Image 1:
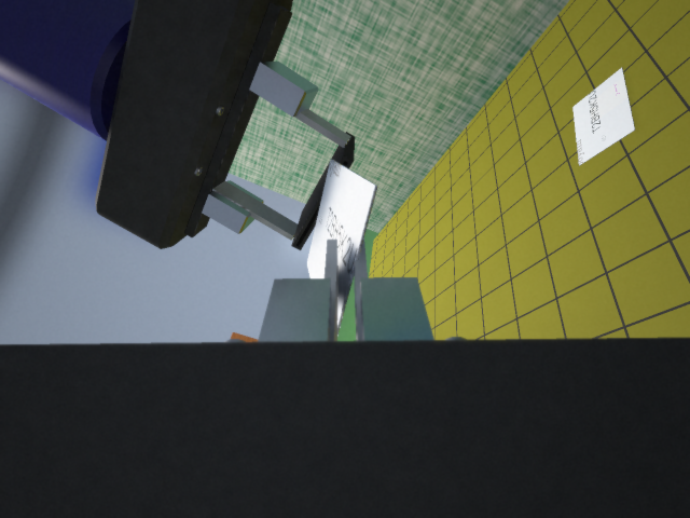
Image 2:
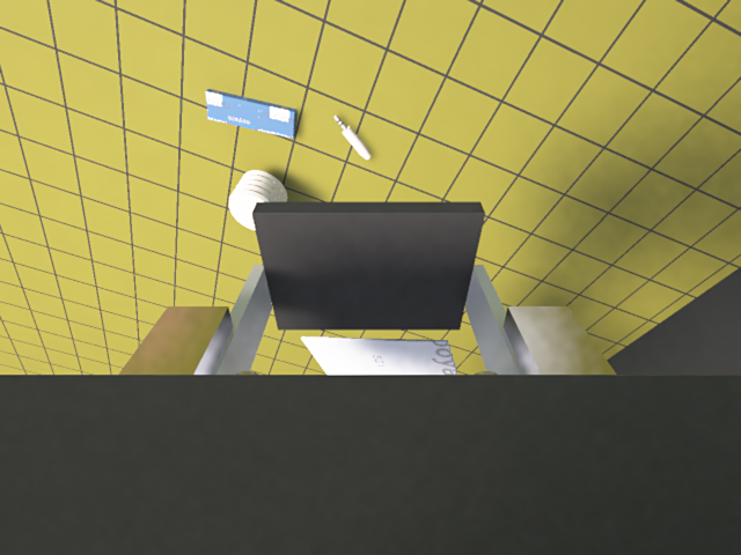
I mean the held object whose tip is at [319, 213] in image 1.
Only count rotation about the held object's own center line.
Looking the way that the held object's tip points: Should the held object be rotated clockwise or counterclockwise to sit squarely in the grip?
Counterclockwise

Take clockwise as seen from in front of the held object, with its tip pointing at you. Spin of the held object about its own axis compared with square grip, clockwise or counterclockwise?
Counterclockwise

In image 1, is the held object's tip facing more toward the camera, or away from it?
Away

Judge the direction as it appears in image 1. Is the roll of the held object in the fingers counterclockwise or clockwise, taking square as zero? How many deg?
15° clockwise

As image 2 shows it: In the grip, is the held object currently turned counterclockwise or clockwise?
Counterclockwise
